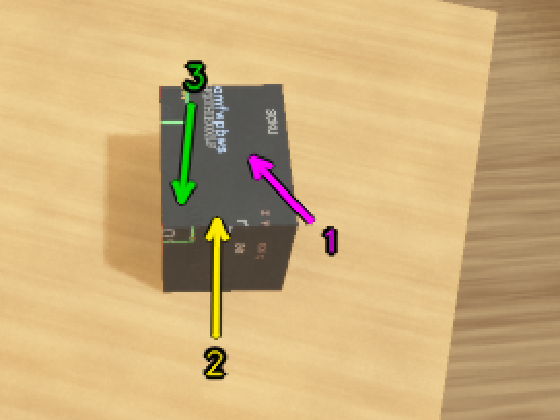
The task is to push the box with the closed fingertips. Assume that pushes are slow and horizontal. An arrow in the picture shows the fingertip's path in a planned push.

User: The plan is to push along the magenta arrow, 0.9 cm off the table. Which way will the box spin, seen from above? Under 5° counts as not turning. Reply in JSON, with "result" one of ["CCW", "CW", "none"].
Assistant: {"result": "CCW"}
